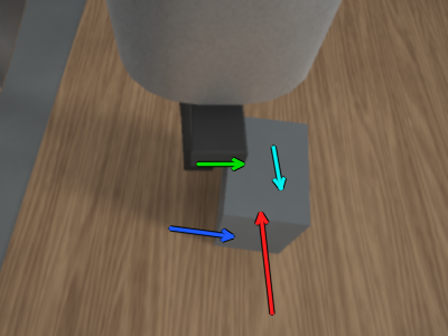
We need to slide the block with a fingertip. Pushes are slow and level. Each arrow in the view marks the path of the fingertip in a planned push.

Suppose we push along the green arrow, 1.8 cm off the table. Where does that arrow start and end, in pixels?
From (198, 164) to (242, 164)

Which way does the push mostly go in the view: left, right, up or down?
right

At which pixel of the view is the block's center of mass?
(257, 189)

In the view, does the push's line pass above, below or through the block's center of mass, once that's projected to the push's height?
Above it

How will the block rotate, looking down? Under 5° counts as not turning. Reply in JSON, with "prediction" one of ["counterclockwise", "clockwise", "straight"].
{"prediction": "clockwise"}
